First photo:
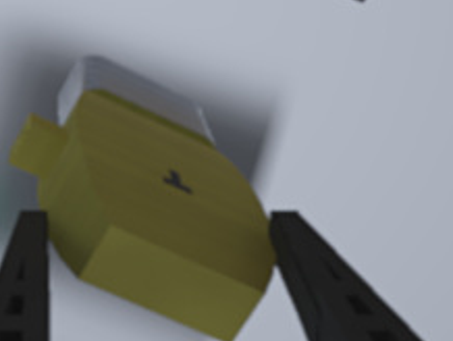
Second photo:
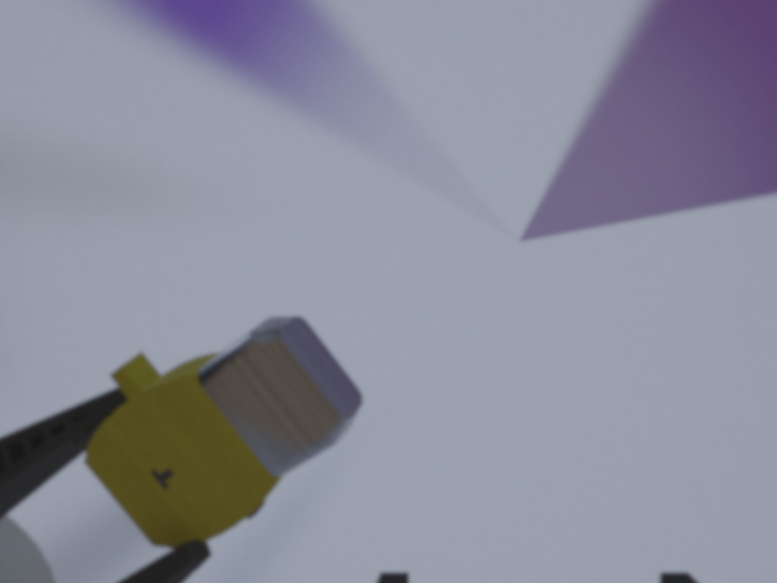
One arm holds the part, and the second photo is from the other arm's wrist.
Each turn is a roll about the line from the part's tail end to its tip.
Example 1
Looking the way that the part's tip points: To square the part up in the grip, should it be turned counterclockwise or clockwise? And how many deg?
26.6° counterclockwise

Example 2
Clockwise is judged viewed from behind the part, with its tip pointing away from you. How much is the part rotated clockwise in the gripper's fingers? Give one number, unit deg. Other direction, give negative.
26.6

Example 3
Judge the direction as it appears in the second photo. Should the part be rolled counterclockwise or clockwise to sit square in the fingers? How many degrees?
26.6° clockwise
